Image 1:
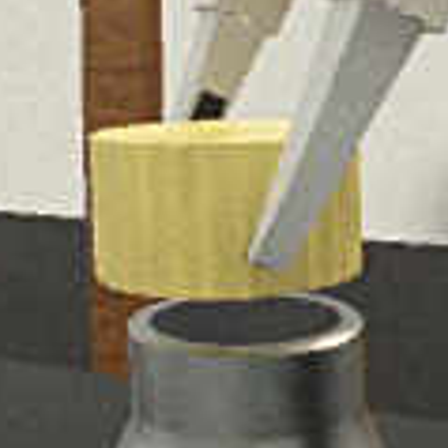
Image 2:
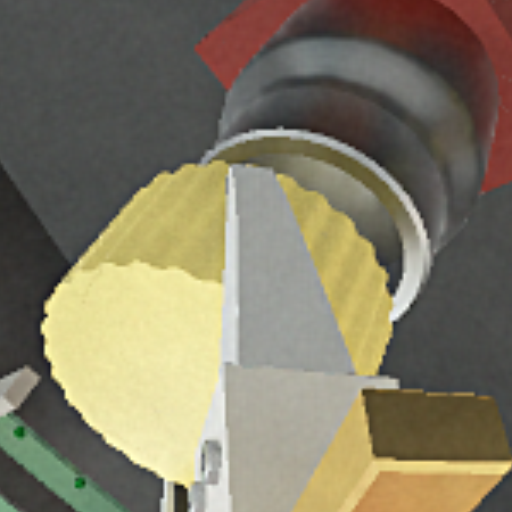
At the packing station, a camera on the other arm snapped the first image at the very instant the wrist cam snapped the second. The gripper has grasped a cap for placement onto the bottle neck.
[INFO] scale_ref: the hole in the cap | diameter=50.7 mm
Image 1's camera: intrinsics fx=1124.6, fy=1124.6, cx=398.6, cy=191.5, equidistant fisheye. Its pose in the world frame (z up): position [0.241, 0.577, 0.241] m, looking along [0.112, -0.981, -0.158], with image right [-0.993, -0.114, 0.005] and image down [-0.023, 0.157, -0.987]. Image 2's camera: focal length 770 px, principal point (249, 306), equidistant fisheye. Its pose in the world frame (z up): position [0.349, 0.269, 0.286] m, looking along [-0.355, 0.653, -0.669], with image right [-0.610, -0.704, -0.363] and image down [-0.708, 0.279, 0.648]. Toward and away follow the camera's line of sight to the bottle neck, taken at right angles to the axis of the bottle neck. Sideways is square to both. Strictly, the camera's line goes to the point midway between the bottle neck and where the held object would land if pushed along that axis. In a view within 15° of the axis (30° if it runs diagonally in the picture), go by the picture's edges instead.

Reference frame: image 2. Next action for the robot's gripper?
Shift the cap 4.4 mm right and 4.6 mm closer to the camera. Then guide it straight on.
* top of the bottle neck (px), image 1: (245, 317)
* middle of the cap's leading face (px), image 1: (229, 268)
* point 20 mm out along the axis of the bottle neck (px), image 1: (243, 224)
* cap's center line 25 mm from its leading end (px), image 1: (225, 146)
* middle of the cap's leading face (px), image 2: (249, 289)
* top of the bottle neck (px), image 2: (300, 246)
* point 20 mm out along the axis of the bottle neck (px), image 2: (263, 315)
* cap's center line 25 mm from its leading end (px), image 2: (194, 384)
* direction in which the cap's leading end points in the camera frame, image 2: [0.36, -0.63, 0.69]
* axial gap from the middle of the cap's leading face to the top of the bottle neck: 12.0 mm
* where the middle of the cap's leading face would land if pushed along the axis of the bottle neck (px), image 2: (271, 250)
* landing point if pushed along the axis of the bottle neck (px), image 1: (230, 325)
